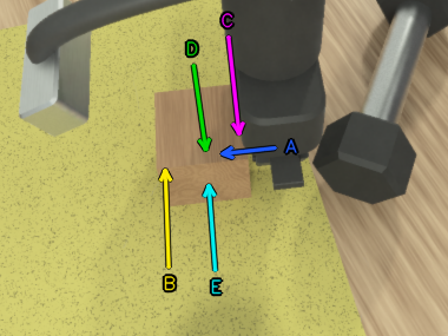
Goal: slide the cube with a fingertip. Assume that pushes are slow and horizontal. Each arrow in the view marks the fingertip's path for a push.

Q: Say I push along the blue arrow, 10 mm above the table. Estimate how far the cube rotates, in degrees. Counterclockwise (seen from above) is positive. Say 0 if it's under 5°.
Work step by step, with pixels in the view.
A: The push goes from (274, 148) to (222, 153).
In the view, it goes mostly left.
The center of mass is at (203, 146). Projected to the push's height, it's at (206, 157).
The push's line passes through the center of mass.
Pushing left, through the center of mass, slides it with almost no turn.
Answer: 0
